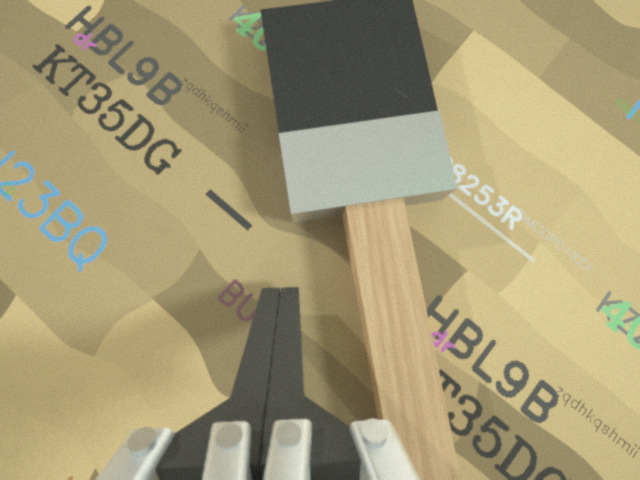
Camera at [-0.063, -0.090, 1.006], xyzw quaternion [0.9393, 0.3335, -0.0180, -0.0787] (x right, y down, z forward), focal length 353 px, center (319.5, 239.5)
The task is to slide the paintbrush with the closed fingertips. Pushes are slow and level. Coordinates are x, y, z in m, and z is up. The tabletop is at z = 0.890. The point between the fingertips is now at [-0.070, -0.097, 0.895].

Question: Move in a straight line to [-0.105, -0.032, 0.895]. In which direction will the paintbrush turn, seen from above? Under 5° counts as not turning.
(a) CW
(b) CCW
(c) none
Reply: a

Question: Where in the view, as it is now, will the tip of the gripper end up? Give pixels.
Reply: [324, 87]

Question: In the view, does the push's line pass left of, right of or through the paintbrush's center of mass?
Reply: Left of it

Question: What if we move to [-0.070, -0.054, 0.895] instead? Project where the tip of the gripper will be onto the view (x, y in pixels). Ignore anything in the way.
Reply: [364, 197]

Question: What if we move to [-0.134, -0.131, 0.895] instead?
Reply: [52, 255]
